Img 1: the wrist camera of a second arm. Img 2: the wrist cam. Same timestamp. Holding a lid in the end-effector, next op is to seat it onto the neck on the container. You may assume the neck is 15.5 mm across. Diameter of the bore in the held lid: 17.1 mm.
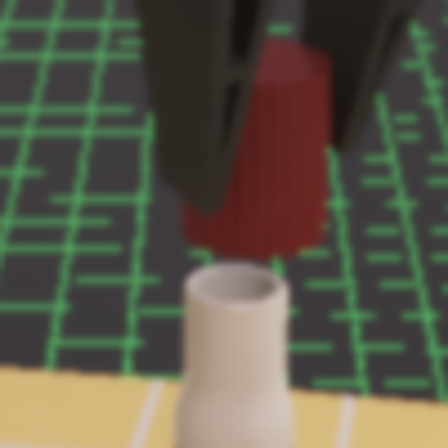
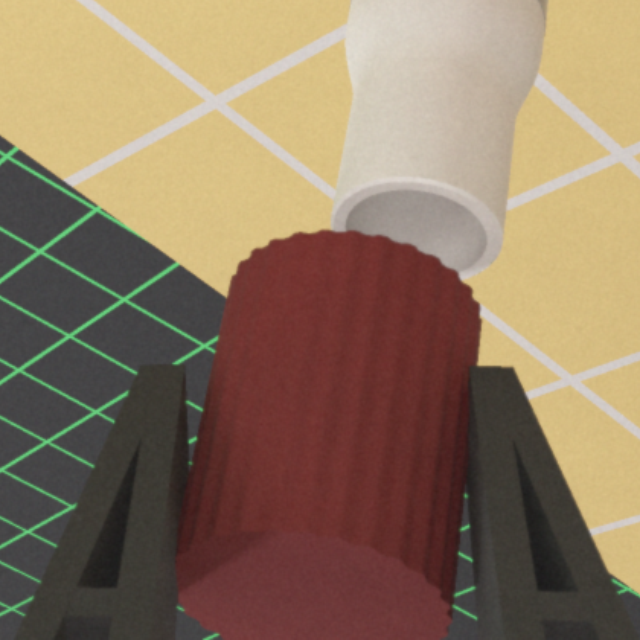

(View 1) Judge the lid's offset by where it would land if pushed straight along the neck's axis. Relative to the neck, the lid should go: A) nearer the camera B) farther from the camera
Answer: A
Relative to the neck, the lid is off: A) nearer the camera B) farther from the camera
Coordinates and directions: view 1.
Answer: B
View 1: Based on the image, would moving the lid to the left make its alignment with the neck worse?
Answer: No
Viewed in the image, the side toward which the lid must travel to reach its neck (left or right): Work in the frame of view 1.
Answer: Left
